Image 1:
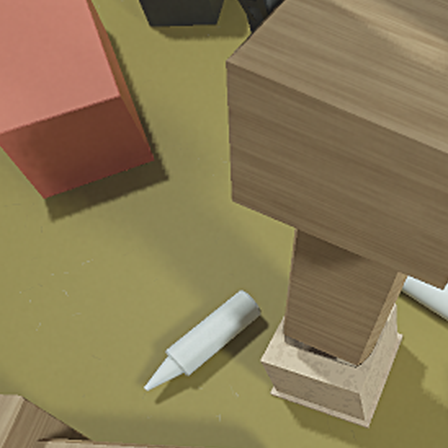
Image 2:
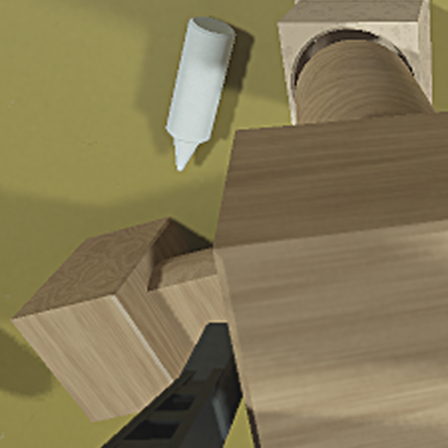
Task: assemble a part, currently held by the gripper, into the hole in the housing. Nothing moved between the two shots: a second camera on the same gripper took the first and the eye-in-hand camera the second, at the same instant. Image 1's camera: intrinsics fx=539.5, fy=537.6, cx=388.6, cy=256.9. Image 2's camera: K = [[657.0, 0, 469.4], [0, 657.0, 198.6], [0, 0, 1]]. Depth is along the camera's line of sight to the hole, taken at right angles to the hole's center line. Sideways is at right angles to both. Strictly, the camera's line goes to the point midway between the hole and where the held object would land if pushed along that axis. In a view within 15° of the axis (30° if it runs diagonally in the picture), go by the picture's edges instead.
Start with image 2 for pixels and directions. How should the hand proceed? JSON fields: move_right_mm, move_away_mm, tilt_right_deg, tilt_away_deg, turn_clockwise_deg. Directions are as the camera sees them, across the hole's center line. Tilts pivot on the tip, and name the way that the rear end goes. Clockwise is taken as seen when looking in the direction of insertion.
{"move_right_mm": -2.3, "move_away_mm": -0.4, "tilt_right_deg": -11, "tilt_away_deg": 9, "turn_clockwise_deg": 0}
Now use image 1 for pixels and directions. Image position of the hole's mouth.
(330, 330)
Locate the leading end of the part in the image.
(331, 327)
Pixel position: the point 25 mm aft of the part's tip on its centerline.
(340, 297)
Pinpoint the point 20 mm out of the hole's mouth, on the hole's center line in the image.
(324, 306)
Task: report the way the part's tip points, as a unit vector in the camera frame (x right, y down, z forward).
[-0.21, 0.54, 0.82]
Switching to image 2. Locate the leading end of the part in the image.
(357, 99)
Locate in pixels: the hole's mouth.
(353, 89)
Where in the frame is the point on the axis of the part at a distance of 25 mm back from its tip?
(365, 126)
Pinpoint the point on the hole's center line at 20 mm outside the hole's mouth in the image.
(343, 112)
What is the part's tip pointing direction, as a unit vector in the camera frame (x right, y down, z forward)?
[-0.25, -0.43, 0.87]
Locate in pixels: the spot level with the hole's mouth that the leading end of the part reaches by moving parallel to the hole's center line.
(359, 92)
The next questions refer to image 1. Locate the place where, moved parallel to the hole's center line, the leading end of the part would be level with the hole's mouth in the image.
(333, 334)
